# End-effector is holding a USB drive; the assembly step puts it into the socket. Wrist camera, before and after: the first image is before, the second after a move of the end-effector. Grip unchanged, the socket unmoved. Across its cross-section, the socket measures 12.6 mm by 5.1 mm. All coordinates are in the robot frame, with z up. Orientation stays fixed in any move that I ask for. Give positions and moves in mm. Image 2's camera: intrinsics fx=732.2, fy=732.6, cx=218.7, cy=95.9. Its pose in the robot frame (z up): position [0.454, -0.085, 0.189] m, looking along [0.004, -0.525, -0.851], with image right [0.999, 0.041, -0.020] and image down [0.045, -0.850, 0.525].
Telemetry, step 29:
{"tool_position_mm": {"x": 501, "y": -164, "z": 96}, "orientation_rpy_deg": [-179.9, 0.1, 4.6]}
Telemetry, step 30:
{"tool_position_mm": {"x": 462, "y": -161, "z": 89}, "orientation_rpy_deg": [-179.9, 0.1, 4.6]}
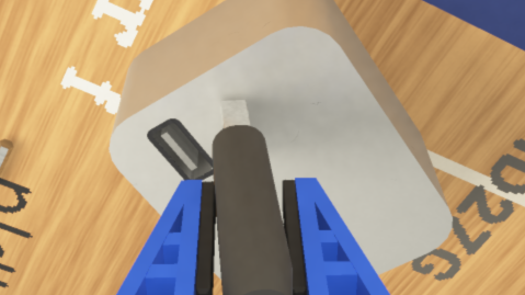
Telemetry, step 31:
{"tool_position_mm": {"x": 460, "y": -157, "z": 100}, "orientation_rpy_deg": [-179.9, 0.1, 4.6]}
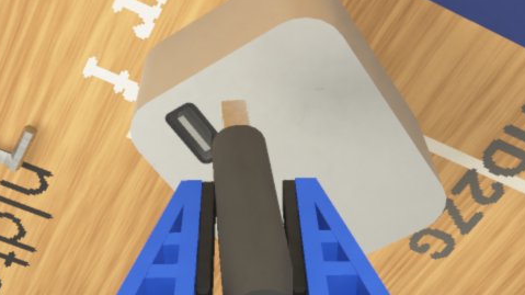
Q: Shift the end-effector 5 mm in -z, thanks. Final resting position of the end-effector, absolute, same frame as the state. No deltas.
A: {"x": 460, "y": -157, "z": 95}
